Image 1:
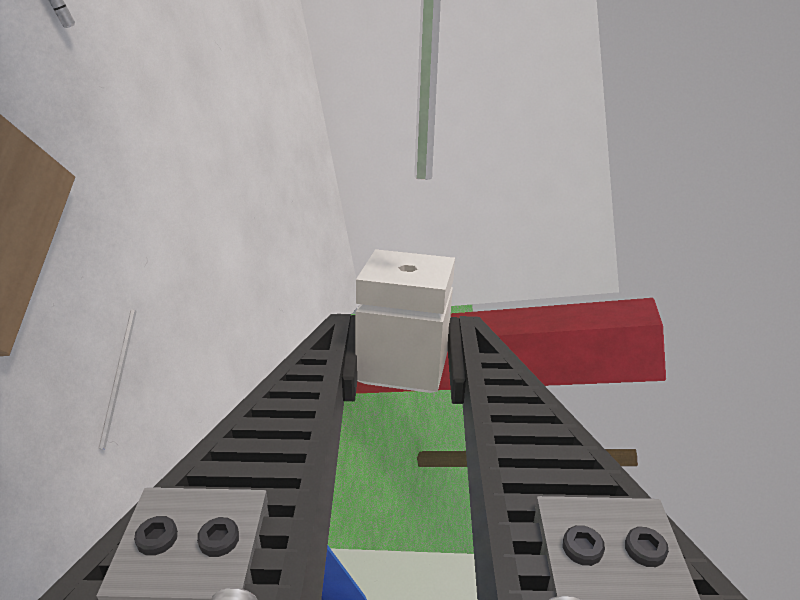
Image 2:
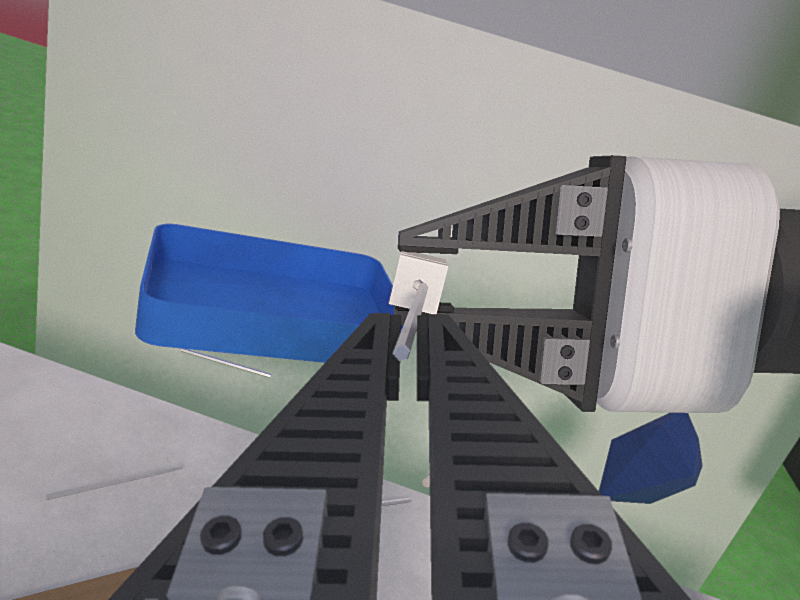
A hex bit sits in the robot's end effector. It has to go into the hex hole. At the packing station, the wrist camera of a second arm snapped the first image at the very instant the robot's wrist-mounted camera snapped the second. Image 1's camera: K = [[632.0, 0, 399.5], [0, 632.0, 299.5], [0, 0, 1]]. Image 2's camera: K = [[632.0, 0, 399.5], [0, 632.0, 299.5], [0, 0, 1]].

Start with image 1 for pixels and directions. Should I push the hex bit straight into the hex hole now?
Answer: Not yet. Swing the hex bit's tail end 3° nearer to the camera, pivoting on its tip. Turn it 6° anticlockwise, as seen from its tail end. Move the hex bit 2.0 mm to the left and 1.3 mm further from the camera. Then slide it straight in.
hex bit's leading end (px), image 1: (423,178)
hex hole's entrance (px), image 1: (407,268)
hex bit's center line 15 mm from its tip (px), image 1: (426,92)
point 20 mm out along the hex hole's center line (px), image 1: (412,167)
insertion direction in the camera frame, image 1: [-0.04, 0.90, 0.43]
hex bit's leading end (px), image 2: (423,287)
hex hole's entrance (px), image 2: (418,285)
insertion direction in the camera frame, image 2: [0.03, -0.17, 0.99]
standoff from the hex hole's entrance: 18.4 mm
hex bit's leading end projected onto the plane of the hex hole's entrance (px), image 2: (422,279)
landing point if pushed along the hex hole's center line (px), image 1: (418,271)
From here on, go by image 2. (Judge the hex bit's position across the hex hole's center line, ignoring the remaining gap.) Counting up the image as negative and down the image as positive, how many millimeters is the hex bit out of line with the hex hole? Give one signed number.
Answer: -1.9 mm
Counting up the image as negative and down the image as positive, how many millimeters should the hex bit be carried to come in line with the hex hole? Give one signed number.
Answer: +1.9 mm
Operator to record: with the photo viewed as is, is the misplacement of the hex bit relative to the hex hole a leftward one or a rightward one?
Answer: Rightward
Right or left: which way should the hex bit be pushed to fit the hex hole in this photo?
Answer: It should be pushed to the left.
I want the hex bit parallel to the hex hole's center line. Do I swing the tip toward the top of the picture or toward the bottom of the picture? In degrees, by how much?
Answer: 0°
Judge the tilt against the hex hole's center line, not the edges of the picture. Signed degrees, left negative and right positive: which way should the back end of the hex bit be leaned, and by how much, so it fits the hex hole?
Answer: +3°
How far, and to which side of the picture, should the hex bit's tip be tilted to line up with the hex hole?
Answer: 3° to the left
